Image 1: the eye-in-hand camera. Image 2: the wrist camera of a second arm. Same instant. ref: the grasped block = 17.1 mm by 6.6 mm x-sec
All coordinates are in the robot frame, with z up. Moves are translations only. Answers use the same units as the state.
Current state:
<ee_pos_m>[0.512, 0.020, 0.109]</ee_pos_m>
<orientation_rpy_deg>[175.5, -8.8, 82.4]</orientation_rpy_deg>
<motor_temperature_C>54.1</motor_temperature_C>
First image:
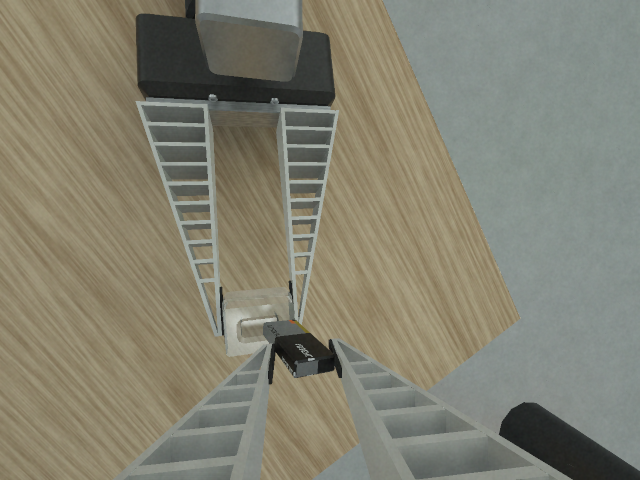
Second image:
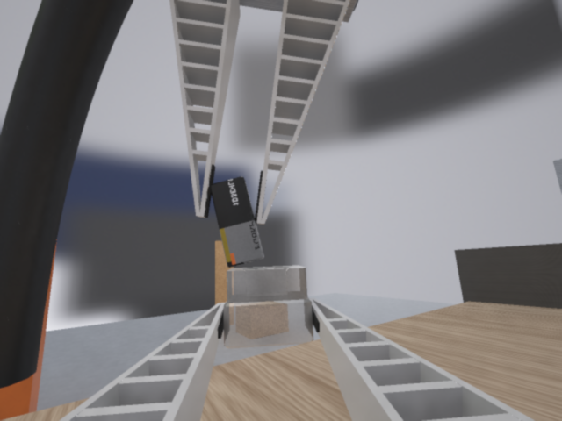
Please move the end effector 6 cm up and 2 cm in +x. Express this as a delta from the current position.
[0.020, 0.000, 0.060]
